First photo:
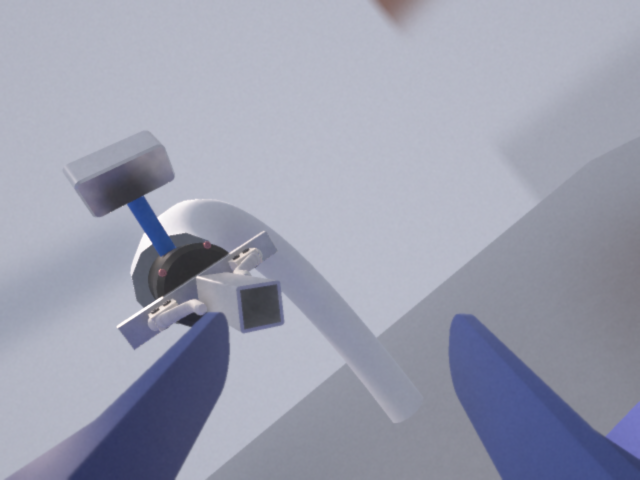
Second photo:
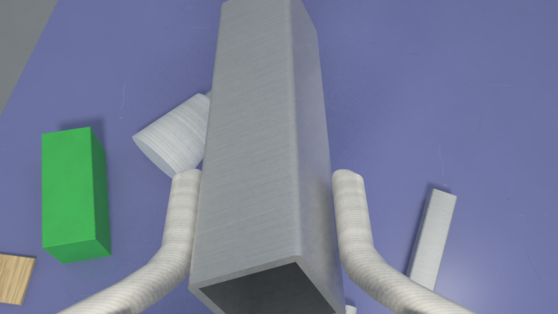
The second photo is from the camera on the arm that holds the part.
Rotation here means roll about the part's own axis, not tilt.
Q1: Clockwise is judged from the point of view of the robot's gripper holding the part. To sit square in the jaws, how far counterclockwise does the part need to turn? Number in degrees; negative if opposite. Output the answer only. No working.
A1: -26.3

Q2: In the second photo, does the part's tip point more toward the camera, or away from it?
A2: Away

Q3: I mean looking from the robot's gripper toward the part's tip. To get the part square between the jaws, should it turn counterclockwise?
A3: No
